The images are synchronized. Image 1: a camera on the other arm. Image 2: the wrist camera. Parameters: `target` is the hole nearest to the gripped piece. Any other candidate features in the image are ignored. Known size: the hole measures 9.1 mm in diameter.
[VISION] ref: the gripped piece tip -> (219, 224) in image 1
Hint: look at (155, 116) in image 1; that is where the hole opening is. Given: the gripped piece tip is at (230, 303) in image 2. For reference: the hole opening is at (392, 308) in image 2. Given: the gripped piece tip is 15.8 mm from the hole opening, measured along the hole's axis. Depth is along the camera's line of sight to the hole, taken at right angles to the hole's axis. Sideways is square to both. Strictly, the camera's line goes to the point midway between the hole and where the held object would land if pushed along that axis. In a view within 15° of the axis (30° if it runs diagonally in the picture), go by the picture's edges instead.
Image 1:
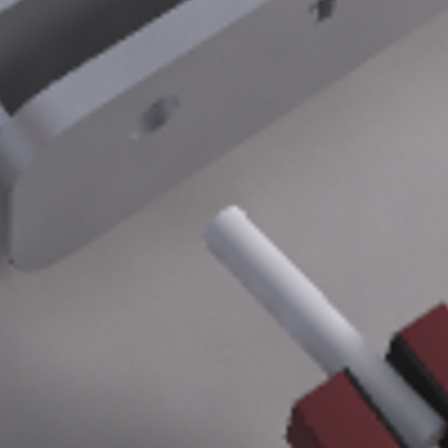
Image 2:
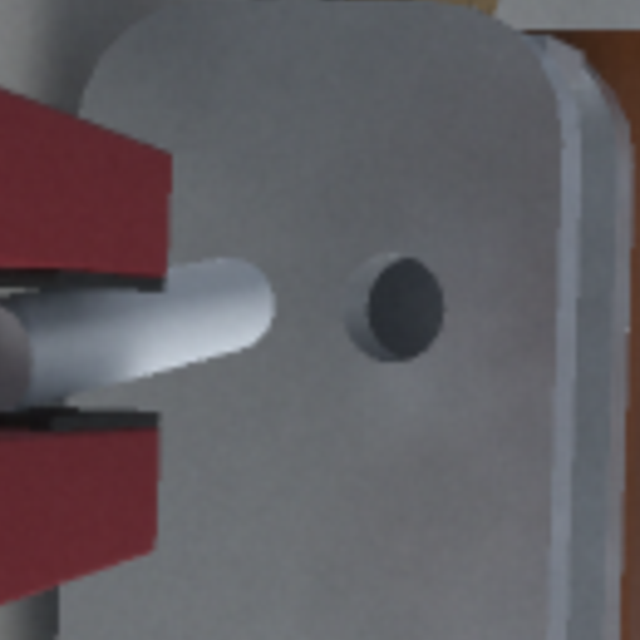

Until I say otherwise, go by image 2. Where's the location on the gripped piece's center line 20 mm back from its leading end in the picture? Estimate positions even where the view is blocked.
(122, 327)
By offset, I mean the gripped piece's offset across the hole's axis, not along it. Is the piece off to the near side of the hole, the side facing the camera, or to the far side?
far
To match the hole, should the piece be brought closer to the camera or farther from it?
Closer
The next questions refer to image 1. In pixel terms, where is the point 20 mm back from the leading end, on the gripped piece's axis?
(317, 327)
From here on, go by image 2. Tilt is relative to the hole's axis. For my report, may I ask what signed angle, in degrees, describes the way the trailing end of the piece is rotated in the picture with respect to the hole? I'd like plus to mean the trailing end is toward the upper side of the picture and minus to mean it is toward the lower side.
-5°
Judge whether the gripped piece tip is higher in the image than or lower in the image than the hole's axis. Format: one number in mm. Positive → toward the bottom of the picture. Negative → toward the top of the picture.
-0.1
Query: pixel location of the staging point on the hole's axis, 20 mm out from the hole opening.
(307, 306)
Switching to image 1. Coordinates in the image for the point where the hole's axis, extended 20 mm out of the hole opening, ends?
(241, 223)
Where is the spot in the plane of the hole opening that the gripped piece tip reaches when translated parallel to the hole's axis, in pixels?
(153, 141)
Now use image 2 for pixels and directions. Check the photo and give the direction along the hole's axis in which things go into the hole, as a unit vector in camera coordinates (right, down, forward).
[0.19, 0.03, 0.98]
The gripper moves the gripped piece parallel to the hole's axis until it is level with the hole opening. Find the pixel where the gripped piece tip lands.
(303, 305)
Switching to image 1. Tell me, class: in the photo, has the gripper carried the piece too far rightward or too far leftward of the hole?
It has carried it too far leftward.
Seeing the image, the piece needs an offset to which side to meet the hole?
The right
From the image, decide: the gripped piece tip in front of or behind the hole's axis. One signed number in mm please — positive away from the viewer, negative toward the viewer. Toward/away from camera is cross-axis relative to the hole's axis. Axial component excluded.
+7.5
